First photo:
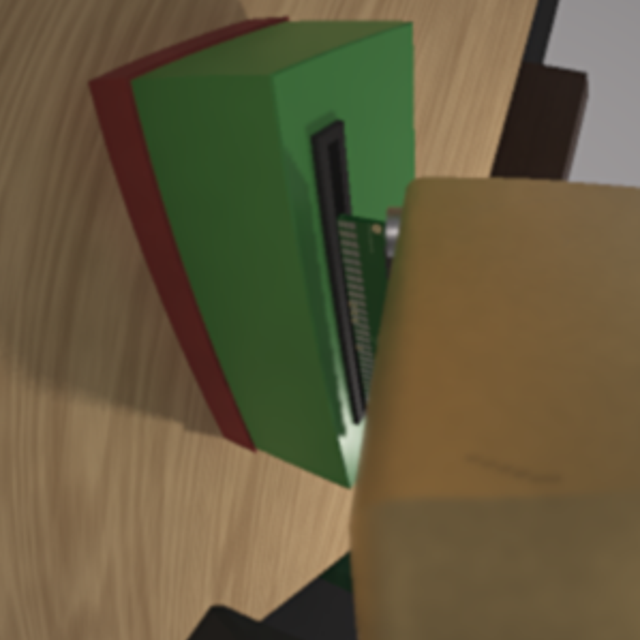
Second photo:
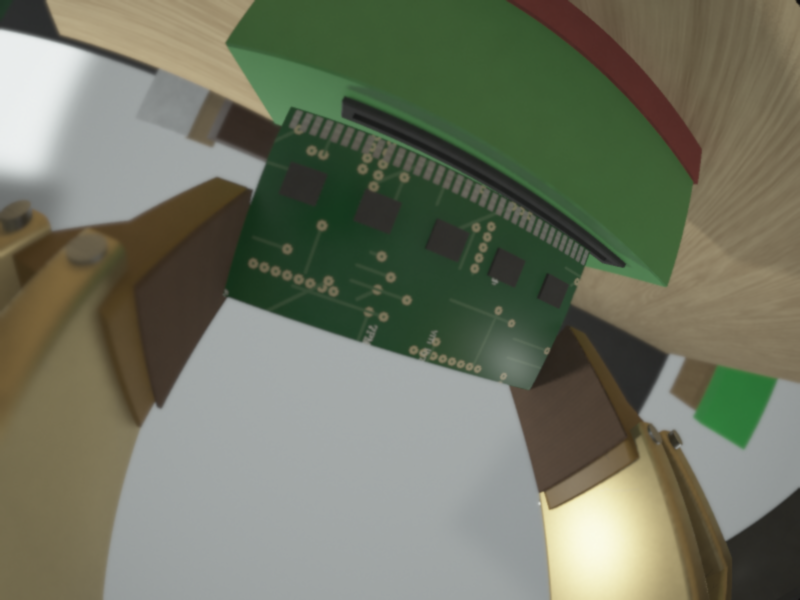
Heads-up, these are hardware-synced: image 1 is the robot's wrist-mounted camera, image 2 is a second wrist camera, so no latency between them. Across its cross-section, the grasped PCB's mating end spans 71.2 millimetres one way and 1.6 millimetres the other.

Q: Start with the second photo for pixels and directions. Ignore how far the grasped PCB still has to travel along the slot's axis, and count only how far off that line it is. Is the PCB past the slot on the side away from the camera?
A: No
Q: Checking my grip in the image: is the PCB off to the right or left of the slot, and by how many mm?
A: Left, 9.3 mm
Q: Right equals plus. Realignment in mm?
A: 9.3 mm
